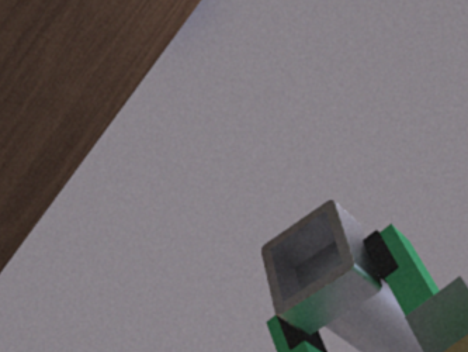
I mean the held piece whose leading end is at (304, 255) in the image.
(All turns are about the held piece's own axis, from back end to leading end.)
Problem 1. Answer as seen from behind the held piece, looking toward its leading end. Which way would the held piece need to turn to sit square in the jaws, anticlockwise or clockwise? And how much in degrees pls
7° clockwise
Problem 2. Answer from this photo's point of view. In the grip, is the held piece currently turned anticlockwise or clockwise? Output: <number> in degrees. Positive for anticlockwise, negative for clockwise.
-7
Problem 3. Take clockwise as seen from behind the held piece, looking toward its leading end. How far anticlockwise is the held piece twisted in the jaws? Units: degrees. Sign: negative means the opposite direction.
7
